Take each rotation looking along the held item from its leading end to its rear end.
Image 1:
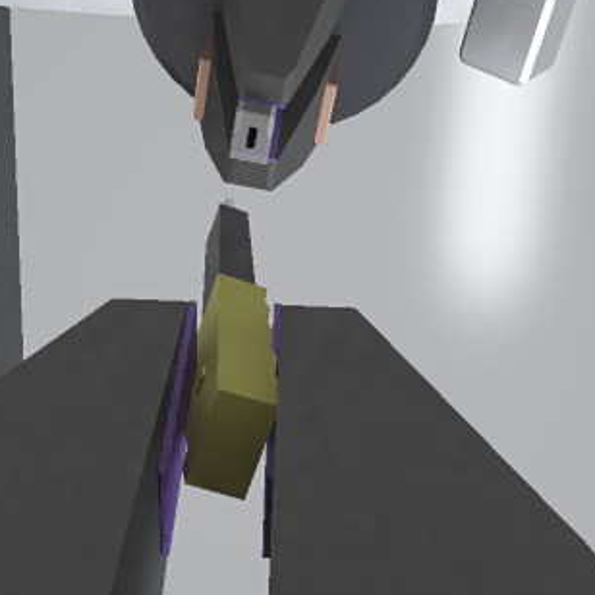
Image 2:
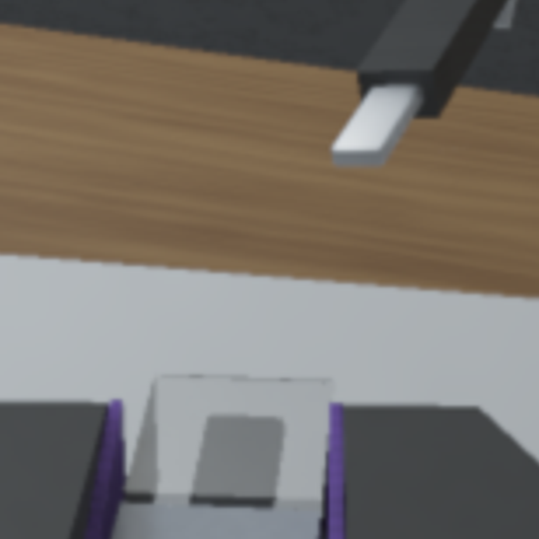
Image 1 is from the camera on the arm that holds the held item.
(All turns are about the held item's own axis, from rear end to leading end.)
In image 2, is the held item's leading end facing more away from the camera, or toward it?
toward
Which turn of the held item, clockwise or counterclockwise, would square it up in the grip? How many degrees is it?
17° clockwise
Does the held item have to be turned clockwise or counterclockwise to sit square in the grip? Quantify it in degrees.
17° clockwise
